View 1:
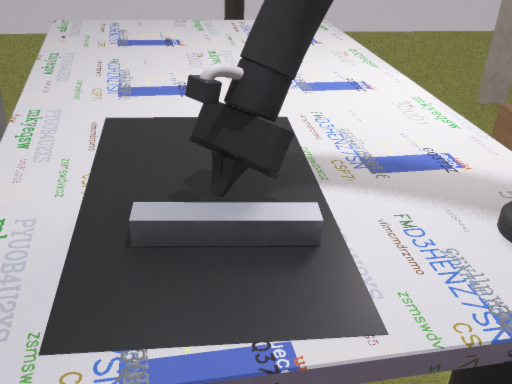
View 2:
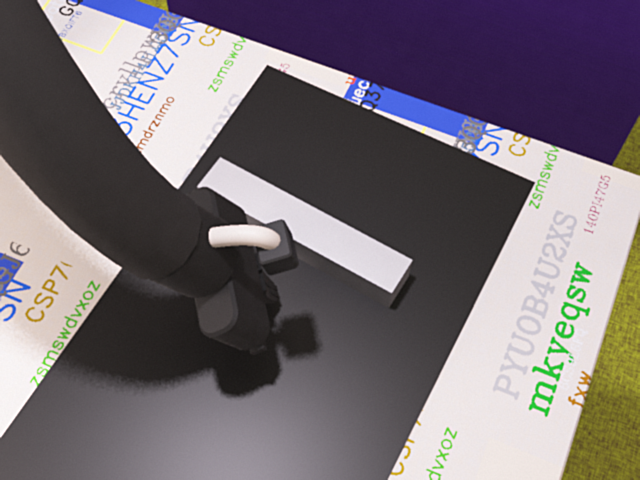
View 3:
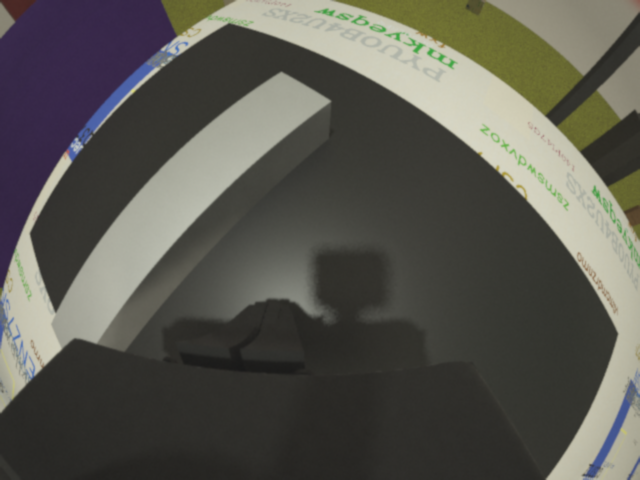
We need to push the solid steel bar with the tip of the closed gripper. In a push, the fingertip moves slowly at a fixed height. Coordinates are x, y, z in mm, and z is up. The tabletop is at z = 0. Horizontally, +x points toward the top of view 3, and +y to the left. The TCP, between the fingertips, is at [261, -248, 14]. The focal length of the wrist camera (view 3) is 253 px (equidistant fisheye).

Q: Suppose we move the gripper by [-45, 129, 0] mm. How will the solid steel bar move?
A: It slides, and turns clockwise by about 10° (seen from above).
